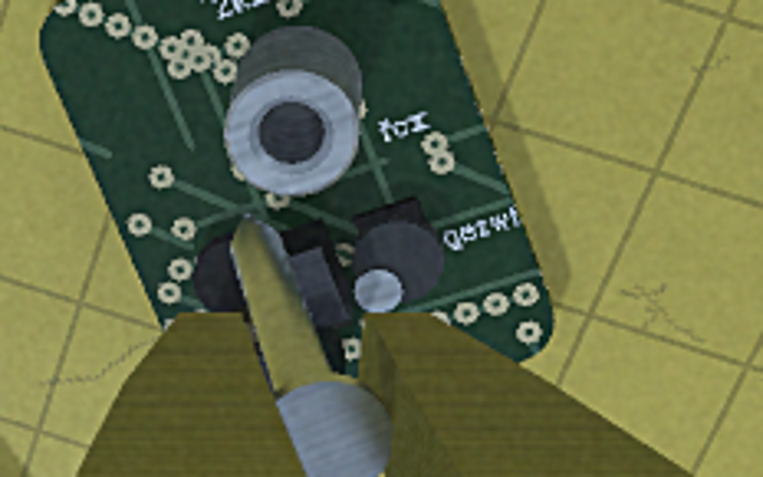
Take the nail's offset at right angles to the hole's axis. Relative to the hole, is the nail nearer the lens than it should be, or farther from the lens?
Nearer
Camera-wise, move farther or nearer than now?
Farther
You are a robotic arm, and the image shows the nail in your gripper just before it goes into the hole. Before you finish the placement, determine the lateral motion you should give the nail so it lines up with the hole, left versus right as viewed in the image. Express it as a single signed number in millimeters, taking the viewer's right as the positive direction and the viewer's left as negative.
+2 mm
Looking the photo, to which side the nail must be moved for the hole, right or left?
Right
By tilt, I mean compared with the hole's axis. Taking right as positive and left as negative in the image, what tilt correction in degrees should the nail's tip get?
11°
